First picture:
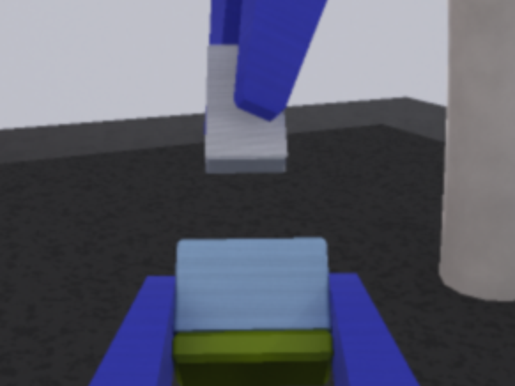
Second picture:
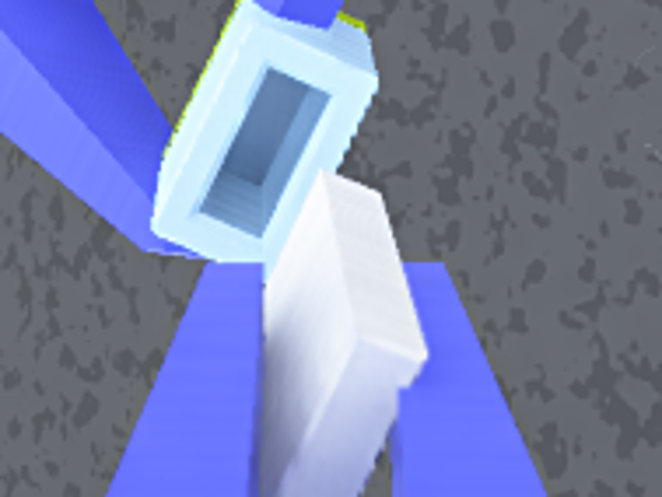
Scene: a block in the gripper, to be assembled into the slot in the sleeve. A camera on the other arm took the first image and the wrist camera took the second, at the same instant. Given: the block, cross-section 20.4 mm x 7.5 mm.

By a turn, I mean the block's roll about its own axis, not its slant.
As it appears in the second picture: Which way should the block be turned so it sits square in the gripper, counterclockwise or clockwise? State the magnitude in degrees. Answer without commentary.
Counterclockwise, 25°

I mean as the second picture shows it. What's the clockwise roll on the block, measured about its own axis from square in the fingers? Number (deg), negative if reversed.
25
